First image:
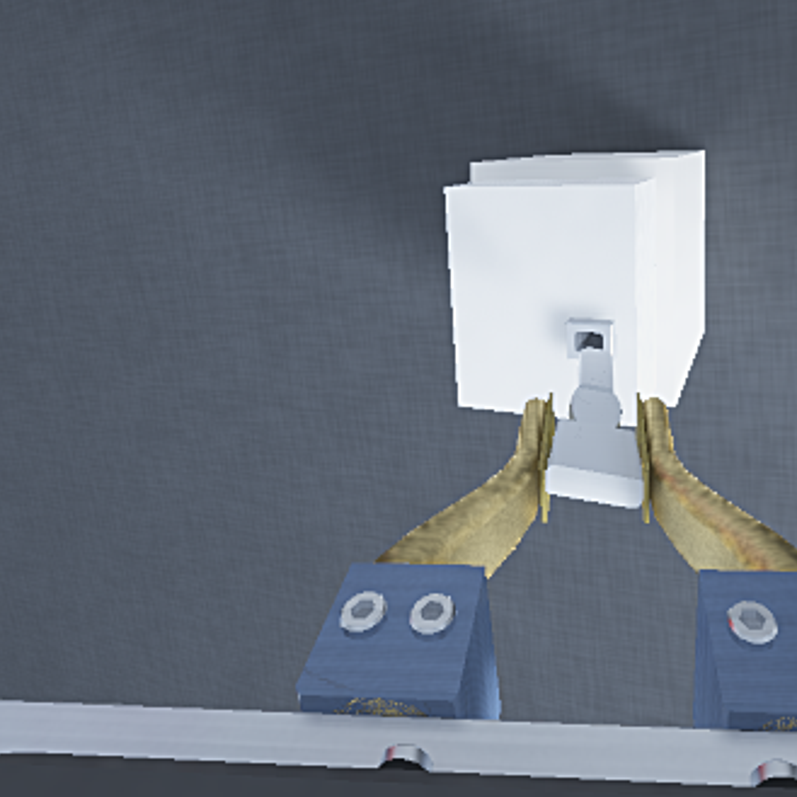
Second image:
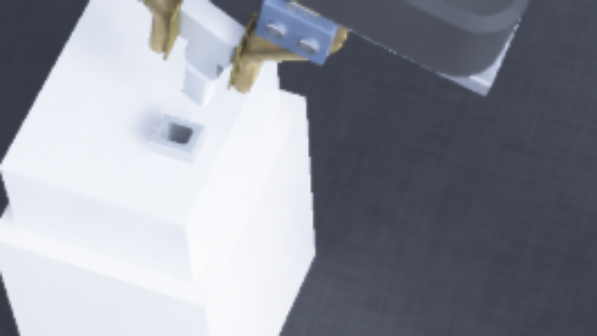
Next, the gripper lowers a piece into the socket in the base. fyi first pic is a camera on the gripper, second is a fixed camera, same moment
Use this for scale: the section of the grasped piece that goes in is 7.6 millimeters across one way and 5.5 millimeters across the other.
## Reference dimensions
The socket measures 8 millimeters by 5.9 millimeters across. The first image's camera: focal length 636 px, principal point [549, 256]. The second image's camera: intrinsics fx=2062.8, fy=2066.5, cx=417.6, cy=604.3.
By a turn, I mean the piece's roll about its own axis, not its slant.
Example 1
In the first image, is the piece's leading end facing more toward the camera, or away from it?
away

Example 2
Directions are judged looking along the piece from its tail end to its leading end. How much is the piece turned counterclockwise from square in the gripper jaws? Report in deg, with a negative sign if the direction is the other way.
-12

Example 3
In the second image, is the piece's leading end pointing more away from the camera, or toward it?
away

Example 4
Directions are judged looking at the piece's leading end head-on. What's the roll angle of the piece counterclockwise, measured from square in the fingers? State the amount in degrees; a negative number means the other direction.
12
